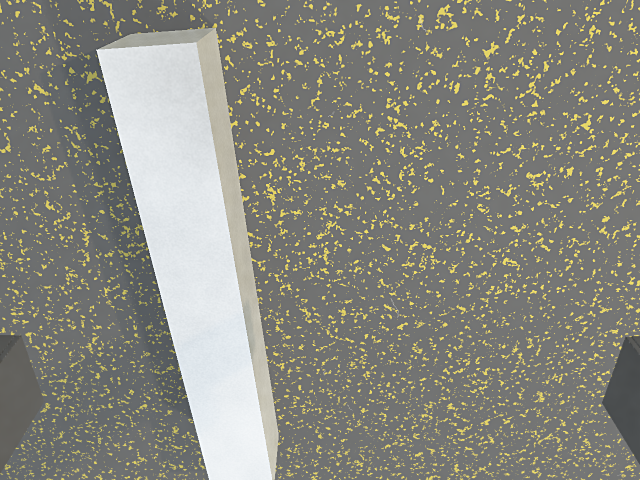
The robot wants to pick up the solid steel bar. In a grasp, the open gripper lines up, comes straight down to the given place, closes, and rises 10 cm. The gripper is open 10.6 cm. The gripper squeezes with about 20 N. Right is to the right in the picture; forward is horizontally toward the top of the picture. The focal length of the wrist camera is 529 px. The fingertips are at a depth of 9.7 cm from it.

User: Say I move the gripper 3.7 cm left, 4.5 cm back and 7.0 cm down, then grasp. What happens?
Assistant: The fingers miss it, and close on air.
